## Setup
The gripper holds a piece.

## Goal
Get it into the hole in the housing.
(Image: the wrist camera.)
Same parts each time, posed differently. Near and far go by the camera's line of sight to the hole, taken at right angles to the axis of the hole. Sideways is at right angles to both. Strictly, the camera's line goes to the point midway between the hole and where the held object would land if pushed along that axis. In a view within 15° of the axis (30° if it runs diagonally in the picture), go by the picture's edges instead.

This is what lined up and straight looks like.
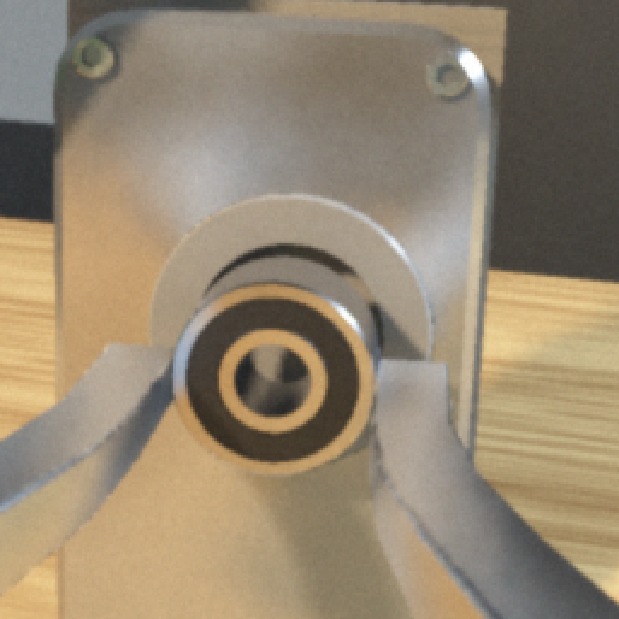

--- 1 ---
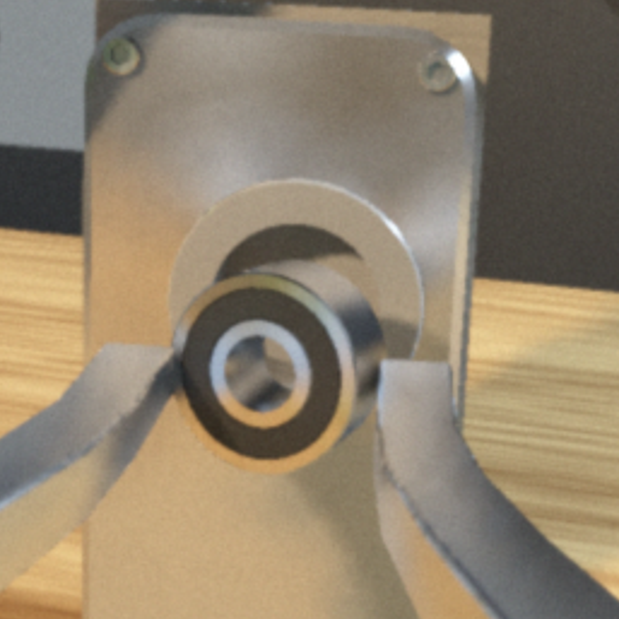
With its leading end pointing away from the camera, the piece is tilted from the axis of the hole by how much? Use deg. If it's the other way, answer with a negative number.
0
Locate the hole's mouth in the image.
(294, 307)
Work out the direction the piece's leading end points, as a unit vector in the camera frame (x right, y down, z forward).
[0.30, -0.05, 0.95]
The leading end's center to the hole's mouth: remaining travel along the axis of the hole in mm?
19.0 mm

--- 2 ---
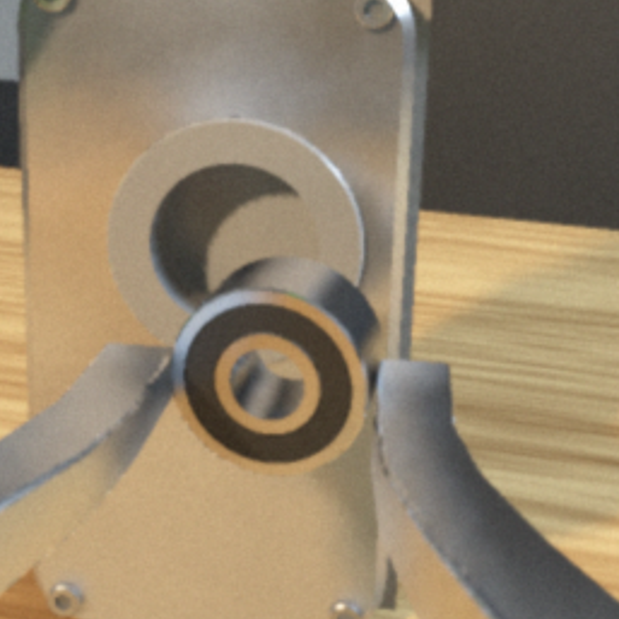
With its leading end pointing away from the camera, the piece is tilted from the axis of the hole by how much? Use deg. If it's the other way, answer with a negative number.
-5
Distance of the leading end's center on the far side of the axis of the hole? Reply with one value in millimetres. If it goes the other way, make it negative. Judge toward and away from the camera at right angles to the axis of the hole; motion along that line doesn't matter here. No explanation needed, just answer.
1.5
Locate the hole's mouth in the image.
(234, 247)
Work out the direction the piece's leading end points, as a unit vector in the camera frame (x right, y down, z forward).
[0.17, -0.26, 0.95]
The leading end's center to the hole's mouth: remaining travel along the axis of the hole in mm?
19.8 mm

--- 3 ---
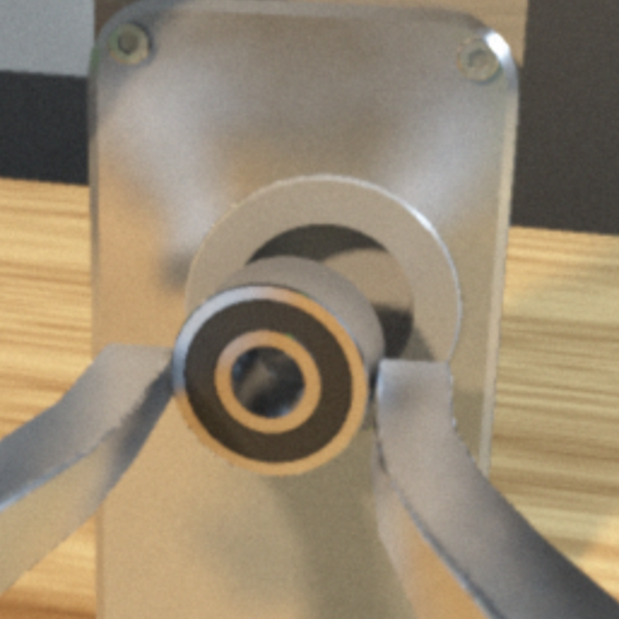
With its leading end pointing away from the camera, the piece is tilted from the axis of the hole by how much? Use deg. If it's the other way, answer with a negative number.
0
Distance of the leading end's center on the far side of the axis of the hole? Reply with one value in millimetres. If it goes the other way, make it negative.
1.3
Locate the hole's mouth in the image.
(323, 311)
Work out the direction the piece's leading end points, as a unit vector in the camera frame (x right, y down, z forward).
[0.17, -0.21, 0.96]
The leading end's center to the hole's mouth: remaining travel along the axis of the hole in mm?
9.5 mm

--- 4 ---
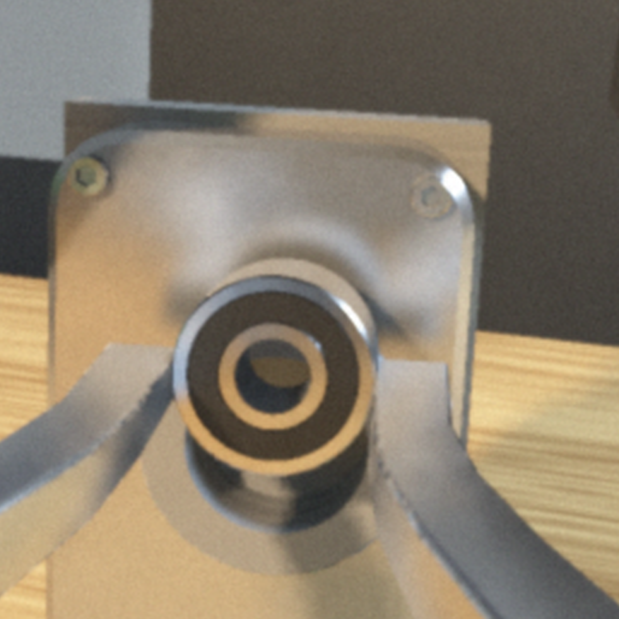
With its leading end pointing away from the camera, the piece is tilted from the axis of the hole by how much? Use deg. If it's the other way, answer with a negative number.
3
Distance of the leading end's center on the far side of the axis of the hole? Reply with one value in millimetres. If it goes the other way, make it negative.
-13.5
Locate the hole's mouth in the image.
(276, 446)
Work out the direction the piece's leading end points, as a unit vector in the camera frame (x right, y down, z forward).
[0.03, -0.10, 0.99]
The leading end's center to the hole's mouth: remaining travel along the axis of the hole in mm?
5.0 mm
